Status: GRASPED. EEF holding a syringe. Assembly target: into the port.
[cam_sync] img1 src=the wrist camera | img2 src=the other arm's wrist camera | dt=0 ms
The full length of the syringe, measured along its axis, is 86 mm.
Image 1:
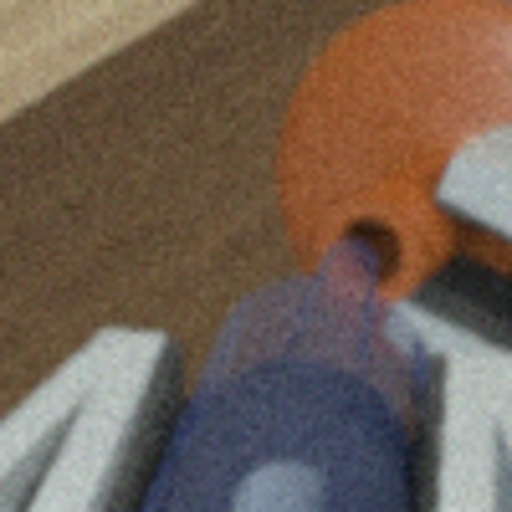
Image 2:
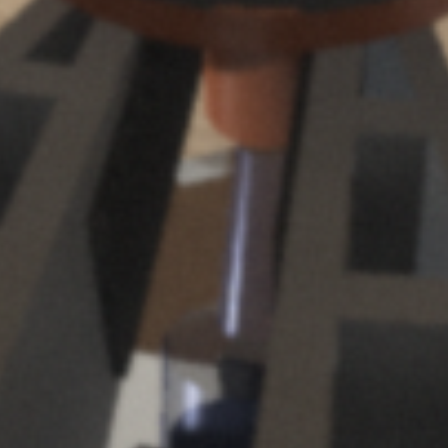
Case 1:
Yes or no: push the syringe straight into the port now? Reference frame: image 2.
No. Swing the syringe's back end 4 degrees right and 17 degrees farther from the camera, pivoting on its tip. Then guide it straight in.
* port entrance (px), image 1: (369, 252)
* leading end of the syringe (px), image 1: (349, 266)
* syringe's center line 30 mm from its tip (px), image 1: (308, 431)
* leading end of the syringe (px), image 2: (264, 144)
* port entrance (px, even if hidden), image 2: (264, 106)
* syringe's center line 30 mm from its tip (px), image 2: (244, 412)
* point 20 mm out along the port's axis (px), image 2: (265, 259)
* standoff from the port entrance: 4.4 mm
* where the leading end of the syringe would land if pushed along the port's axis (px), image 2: (264, 106)
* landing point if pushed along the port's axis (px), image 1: (369, 252)
